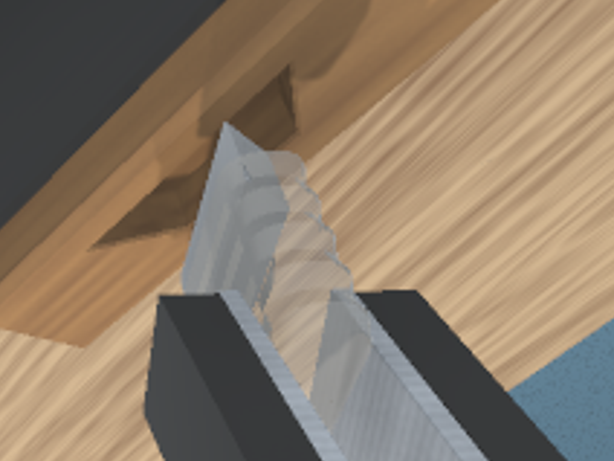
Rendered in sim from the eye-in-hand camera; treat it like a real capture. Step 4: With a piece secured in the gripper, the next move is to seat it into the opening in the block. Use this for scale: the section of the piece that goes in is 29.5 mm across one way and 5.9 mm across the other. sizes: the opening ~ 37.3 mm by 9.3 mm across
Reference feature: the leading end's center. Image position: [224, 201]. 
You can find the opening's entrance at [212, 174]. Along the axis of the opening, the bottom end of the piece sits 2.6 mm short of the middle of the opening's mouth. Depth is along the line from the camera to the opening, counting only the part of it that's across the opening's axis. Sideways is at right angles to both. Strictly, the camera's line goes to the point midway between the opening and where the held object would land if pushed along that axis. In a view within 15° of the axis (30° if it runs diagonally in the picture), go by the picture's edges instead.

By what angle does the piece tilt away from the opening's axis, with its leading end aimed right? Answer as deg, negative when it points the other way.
1
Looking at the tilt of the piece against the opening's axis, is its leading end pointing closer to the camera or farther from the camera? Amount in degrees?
farther, 5 degrees
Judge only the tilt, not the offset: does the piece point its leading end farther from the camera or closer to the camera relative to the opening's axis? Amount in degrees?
farther, 5 degrees
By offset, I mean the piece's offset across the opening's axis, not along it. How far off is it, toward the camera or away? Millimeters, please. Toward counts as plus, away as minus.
-2.6 mm
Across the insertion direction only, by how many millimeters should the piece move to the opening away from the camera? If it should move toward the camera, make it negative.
-2.6 mm
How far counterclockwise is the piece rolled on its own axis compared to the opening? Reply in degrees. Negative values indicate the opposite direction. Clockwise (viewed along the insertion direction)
29
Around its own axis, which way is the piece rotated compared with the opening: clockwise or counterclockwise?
counterclockwise
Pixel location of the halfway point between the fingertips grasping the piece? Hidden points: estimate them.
[273, 347]
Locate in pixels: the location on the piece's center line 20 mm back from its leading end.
[271, 332]
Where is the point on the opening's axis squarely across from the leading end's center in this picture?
[218, 190]
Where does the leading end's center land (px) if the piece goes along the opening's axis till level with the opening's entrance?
[218, 184]
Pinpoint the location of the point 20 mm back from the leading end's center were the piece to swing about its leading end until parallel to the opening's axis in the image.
[275, 339]
